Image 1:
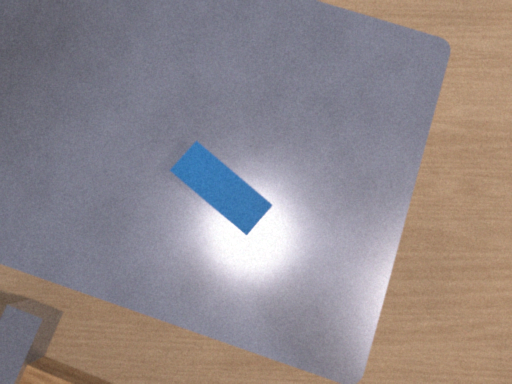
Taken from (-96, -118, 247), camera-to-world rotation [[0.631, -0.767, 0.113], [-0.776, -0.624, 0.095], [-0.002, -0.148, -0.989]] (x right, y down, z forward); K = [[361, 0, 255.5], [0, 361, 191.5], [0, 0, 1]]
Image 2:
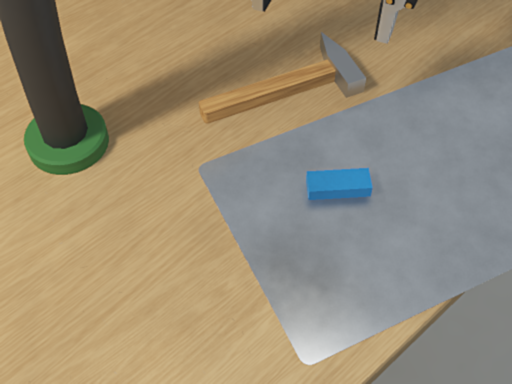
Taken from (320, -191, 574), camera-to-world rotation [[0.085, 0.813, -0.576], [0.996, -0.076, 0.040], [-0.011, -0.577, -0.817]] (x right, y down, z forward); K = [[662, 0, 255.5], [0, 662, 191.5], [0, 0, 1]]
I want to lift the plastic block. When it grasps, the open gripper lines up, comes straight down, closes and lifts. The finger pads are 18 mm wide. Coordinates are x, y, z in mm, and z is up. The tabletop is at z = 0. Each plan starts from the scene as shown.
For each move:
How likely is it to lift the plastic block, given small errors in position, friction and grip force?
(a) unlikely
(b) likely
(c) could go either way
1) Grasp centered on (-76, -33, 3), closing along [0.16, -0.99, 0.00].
a
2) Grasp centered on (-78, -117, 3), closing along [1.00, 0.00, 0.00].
c
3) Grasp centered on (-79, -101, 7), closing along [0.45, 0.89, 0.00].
a
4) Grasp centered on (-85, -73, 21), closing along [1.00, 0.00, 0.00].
a
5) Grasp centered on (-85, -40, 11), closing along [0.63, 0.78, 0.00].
a
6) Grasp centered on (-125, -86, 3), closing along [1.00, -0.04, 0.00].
a
